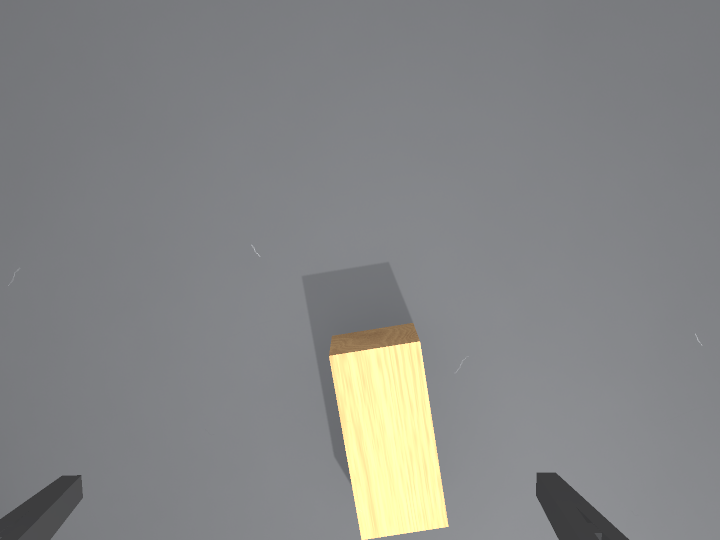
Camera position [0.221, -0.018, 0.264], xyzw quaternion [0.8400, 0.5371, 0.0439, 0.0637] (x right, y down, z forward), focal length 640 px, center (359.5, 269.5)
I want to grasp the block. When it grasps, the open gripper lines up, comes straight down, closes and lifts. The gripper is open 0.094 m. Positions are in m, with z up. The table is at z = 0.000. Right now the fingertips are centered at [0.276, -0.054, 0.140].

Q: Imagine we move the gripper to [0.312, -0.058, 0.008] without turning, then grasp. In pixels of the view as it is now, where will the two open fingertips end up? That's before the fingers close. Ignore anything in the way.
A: [247, 408] and [472, 407]

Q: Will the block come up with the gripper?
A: Yes.

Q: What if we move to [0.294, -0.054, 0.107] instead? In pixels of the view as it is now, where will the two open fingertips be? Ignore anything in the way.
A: [167, 484] and [528, 482]
